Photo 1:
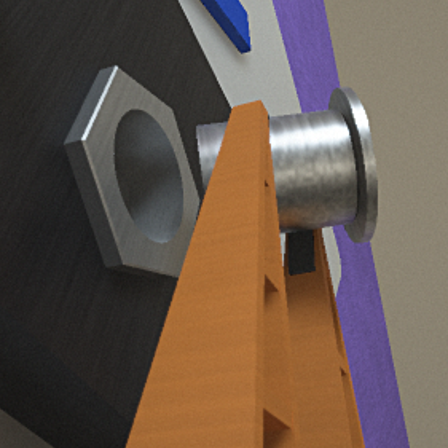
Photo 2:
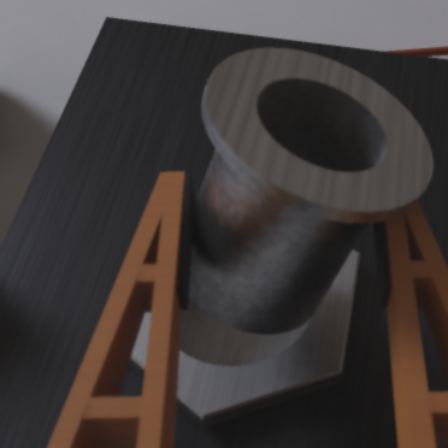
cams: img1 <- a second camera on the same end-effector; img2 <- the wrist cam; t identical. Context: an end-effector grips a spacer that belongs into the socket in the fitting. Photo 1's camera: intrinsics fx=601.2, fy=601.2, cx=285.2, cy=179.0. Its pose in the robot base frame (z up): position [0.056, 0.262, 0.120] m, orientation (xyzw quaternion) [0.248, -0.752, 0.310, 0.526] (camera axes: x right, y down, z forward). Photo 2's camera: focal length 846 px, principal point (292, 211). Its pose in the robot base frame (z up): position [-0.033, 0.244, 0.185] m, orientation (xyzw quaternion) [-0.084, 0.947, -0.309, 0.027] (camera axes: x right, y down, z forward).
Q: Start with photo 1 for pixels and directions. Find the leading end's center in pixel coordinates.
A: (204, 184)
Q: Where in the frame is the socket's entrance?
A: (152, 175)
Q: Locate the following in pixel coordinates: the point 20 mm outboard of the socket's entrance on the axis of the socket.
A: (245, 153)
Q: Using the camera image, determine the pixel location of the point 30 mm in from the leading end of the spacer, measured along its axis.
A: (352, 165)
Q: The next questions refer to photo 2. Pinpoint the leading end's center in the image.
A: (250, 272)
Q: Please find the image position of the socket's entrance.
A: (234, 290)
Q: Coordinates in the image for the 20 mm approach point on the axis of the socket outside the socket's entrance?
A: (227, 220)
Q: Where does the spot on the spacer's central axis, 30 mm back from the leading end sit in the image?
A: (321, 125)
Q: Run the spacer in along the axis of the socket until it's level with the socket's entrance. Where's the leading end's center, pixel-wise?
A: (252, 305)
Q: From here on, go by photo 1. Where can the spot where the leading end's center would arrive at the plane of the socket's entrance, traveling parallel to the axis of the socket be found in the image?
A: (158, 195)
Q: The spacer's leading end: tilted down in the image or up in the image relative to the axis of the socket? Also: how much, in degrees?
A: up, 5.5 deg
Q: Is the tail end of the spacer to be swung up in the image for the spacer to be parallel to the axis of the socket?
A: yes
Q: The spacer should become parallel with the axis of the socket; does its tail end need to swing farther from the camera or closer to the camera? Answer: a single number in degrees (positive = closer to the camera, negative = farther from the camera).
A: 21.6
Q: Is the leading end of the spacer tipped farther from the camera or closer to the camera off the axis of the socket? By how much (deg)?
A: closer, 21.6 deg
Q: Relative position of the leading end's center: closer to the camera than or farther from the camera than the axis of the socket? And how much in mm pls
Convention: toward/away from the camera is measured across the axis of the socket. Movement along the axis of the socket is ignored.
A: farther, 1 mm
